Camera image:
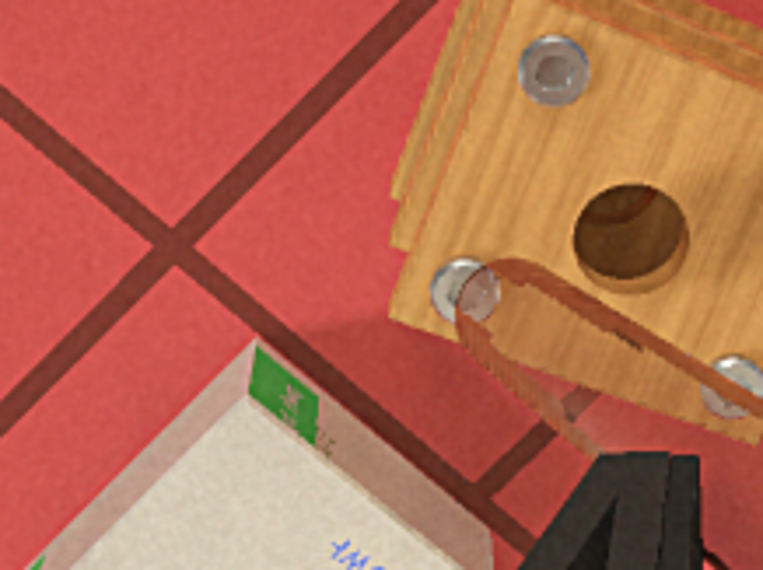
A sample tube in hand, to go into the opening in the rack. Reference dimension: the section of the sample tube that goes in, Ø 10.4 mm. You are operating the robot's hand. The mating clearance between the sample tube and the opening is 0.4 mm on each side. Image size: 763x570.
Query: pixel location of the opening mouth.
[631, 240]
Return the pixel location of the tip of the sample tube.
[508, 312]
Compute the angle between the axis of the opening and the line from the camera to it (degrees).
19
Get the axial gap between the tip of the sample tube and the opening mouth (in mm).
11.1
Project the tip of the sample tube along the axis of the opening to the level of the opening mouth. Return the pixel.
[502, 274]
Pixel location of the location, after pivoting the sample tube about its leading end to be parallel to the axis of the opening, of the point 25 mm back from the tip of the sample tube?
[526, 419]
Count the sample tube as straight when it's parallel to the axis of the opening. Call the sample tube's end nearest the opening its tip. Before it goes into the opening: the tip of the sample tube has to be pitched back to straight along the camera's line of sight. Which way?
Toward the lens
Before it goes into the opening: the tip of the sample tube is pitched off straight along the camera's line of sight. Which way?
Away from the lens
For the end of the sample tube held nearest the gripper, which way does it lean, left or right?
right
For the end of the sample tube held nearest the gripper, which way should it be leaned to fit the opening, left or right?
left
